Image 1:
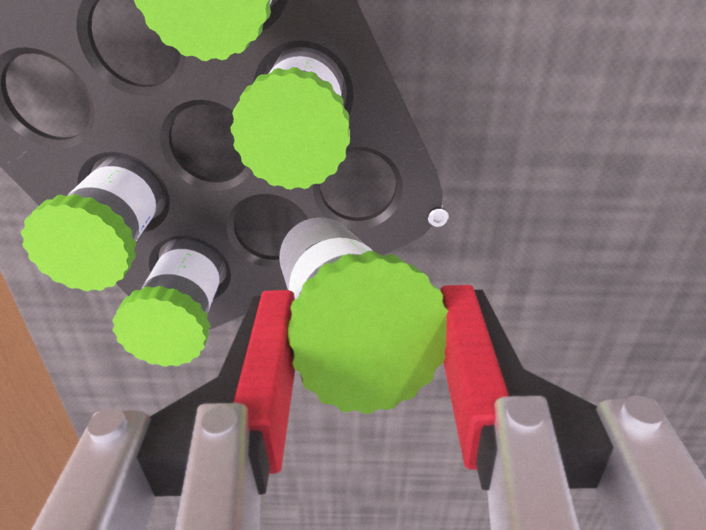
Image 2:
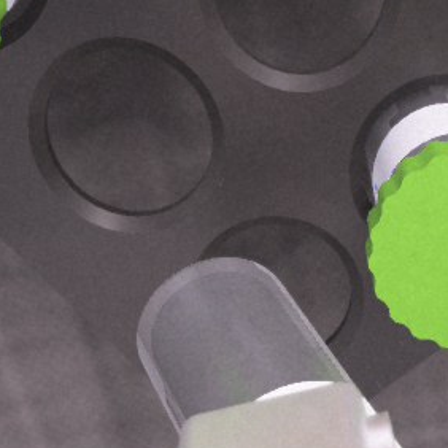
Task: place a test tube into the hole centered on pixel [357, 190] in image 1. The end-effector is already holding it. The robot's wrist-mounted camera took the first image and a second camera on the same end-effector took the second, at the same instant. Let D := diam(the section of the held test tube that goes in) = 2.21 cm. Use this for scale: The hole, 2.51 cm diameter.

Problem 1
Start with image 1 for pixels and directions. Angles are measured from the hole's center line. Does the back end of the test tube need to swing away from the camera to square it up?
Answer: Yes
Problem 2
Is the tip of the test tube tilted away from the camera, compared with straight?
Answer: Yes
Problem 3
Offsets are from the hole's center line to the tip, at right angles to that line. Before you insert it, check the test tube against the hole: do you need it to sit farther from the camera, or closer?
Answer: Closer
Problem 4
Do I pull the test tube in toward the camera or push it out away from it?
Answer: Pull it in toward the camera, 7.1 mm.
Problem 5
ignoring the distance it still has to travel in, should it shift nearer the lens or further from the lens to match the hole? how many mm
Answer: nearer the lens, 7.1 mm
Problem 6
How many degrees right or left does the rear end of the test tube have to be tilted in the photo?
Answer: 12° left.
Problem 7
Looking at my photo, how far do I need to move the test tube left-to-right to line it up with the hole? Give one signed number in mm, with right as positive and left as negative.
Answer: +10.7 mm
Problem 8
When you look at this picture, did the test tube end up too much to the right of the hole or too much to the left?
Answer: left
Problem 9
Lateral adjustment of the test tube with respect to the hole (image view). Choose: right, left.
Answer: Right
